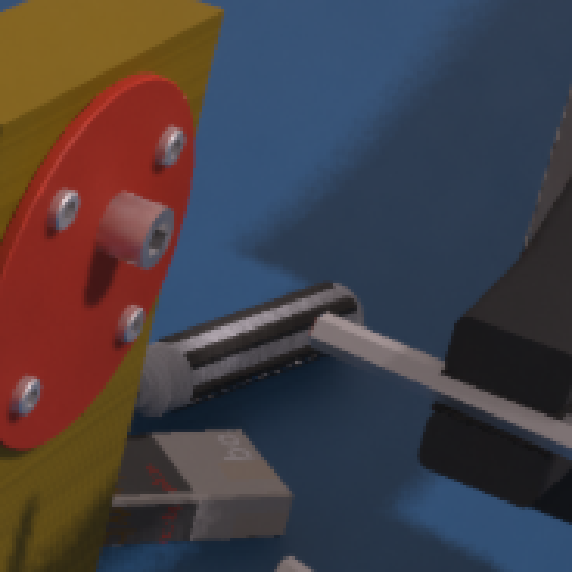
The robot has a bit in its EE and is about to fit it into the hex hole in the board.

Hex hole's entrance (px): [157, 239]
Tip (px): [316, 328]
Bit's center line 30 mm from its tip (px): [517, 414]
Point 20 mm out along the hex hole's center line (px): [280, 288]
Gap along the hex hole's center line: 27.5 mm
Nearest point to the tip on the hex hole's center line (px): [328, 307]
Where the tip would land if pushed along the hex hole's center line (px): [146, 259]
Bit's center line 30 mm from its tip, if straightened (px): [521, 411]
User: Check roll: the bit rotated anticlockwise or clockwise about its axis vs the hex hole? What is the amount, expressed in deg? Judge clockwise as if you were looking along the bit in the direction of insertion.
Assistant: Unclear from this view: somewhere between 19.0° clockwise and 19.0° anticlockwise. I'd look again from closer, or from another side.
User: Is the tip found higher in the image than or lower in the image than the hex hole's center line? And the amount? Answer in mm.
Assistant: Lower, 3.5 mm
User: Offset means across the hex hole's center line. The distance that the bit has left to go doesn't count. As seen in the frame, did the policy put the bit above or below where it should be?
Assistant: Below
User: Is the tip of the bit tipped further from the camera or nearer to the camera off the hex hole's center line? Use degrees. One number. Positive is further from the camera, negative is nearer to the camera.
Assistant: +2.6
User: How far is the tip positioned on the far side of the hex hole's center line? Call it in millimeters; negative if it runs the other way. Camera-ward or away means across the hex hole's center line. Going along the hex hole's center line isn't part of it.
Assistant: -1.1
